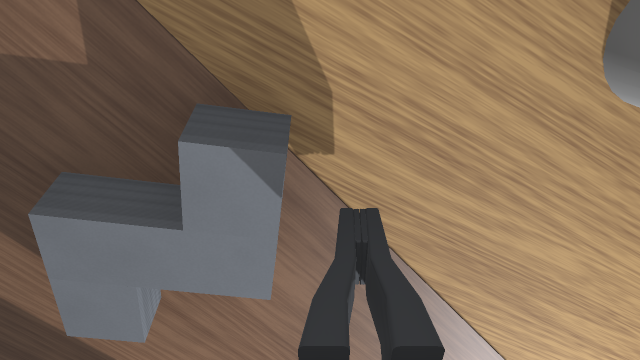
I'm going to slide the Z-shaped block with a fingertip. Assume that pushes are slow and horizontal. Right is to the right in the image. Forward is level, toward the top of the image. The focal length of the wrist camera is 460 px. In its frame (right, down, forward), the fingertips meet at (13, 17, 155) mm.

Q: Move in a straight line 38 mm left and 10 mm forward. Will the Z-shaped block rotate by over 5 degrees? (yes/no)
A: yes
